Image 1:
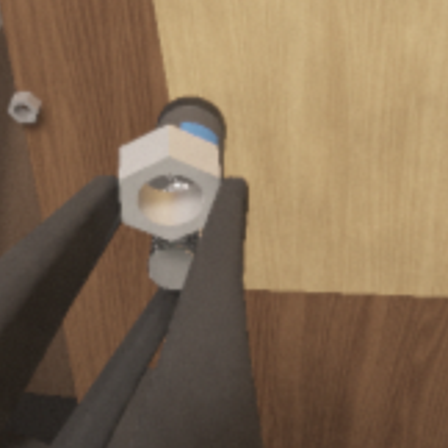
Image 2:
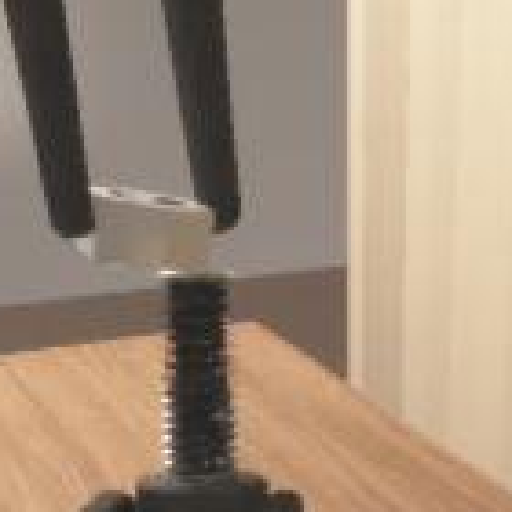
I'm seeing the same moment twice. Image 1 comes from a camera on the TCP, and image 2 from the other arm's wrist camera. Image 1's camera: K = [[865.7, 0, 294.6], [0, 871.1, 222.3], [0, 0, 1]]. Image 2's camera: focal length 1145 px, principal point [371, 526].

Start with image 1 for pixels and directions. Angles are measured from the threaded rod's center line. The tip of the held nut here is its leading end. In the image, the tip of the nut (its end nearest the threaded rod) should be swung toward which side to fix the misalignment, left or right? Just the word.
right

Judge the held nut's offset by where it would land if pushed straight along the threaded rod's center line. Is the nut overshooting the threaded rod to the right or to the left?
left

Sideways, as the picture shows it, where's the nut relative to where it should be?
Too far left

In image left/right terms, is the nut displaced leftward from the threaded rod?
Yes

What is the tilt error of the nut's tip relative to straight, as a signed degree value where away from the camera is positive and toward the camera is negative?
-12°

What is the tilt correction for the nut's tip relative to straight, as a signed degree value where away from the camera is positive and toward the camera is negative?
+12°

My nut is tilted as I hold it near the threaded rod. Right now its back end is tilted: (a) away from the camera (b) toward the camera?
a

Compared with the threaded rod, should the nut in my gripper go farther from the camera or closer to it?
It should go farther from the camera.
